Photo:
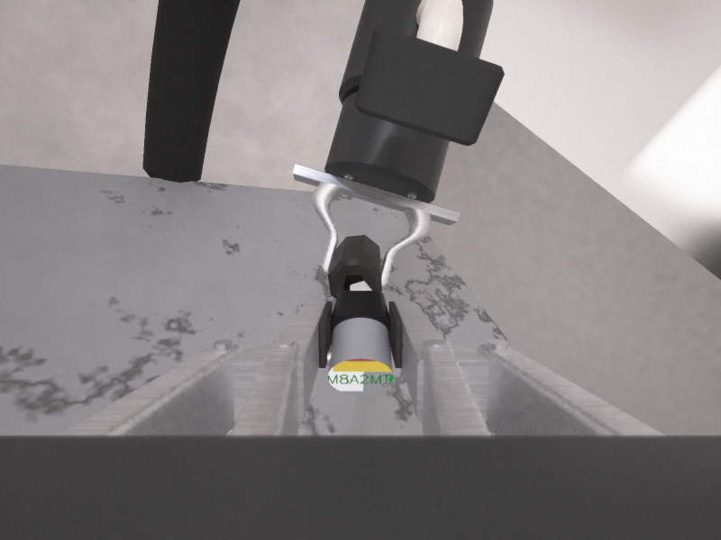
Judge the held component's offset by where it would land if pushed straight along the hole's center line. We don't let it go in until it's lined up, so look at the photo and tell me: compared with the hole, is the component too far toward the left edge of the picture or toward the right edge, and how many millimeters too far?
Toward the right edge, 3 mm

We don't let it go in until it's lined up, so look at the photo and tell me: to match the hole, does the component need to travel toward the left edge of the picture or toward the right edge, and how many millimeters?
Toward the left edge, 3 mm

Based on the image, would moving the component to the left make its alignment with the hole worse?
No

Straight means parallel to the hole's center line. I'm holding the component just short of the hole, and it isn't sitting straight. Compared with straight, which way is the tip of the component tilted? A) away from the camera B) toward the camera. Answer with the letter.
B

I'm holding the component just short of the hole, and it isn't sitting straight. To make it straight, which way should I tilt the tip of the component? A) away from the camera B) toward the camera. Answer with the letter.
A

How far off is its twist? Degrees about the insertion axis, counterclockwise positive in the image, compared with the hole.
+16

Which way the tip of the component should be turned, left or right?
It should be turned to the right.

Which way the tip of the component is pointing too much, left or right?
It points too much to the left.

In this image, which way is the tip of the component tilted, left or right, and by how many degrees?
Left, 2 degrees
